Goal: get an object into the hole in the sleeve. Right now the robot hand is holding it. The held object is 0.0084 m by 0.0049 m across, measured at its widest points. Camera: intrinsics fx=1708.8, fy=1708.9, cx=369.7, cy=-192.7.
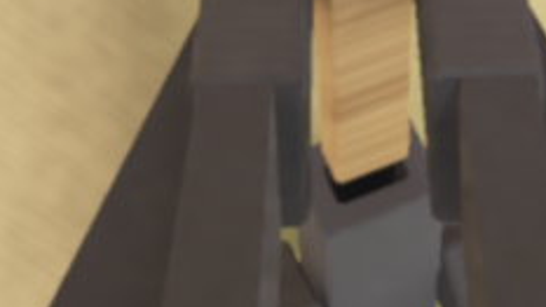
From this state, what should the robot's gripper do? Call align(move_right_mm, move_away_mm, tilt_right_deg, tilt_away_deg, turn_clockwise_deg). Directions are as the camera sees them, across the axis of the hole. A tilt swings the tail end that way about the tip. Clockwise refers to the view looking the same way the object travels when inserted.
align(0.0, -0.1, 0, 0, 0)
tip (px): (365, 149)
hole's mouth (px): (366, 171)
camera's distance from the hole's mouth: 19.0 cm
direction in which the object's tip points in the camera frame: [0.00, 0.60, 0.80]
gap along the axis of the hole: 5 mm
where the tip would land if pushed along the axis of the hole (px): (365, 171)
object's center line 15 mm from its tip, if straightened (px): (363, 84)
